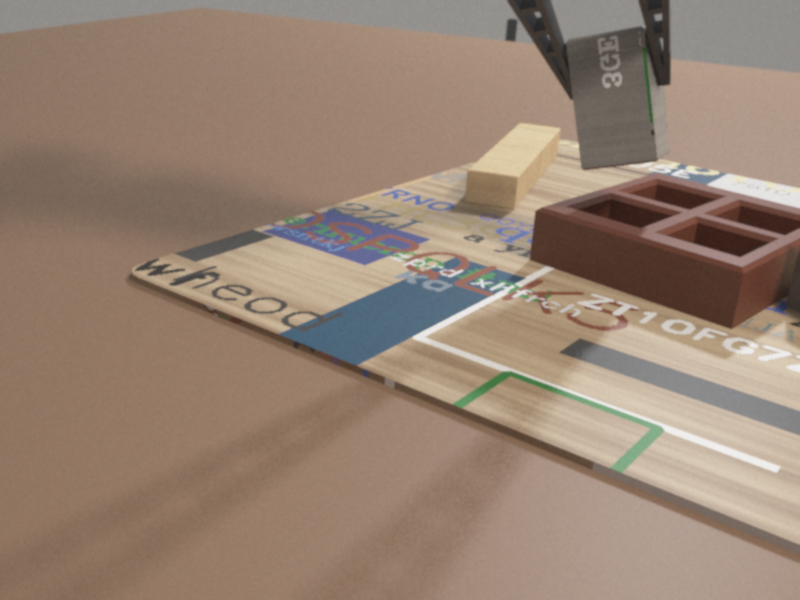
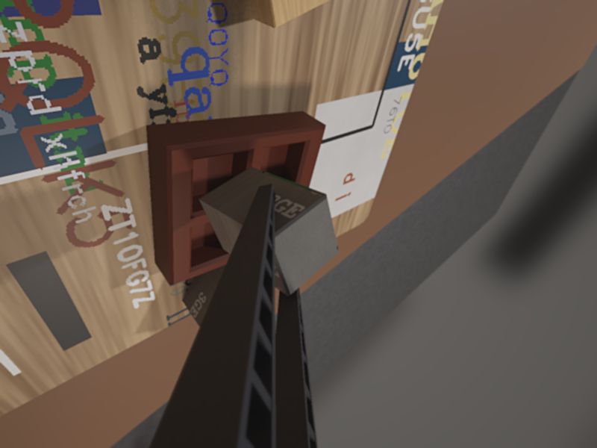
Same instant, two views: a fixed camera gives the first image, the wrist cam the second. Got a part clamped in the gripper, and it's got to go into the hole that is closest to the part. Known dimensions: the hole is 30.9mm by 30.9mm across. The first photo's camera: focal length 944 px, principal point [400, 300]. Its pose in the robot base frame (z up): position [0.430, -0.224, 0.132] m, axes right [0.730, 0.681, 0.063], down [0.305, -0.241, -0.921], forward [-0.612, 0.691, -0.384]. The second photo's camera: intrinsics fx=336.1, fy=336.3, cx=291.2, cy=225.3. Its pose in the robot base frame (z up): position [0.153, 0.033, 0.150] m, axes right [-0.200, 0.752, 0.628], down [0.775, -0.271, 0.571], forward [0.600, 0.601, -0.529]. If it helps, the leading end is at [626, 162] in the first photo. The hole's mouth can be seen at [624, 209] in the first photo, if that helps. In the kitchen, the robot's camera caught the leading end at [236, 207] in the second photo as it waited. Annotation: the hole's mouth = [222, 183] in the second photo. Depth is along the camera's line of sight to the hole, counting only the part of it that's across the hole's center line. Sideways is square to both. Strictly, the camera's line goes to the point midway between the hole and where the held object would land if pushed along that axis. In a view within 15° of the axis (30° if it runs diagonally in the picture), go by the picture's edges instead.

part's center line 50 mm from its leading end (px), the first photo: [612, 33]
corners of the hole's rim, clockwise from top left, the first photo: [572, 206], [611, 194], [676, 212], [638, 226]
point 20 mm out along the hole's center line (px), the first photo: [632, 161]
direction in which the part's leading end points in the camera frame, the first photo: [0.16, 0.97, 0.20]
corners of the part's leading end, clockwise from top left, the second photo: [200, 199], [249, 168], [266, 215], [223, 245]
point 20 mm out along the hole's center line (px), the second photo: [243, 204]
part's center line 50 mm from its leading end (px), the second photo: [307, 246]
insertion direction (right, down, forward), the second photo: [-0.63, -0.57, 0.53]
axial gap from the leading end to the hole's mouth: 21 mm
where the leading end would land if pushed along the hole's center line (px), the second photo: [214, 185]
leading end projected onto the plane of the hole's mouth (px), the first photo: [618, 211]
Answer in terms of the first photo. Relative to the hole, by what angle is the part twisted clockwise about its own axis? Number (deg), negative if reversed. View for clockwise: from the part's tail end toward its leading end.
-19
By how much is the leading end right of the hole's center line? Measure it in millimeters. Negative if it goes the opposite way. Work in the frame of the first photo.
-2
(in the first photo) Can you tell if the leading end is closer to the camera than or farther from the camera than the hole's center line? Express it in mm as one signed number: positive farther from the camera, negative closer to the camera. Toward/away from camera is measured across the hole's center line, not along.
-4
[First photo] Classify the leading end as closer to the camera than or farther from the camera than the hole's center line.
closer
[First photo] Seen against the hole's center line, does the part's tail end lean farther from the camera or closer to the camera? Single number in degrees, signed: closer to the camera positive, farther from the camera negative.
-7
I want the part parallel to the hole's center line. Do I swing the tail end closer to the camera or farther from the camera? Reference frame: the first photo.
closer
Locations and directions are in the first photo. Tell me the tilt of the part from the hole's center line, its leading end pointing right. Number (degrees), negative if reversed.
15
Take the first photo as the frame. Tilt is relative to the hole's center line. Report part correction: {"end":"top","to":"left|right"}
{"end":"top","to":"right"}
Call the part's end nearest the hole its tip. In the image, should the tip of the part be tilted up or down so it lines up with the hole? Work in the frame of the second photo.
up
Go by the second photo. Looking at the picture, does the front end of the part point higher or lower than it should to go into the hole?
lower
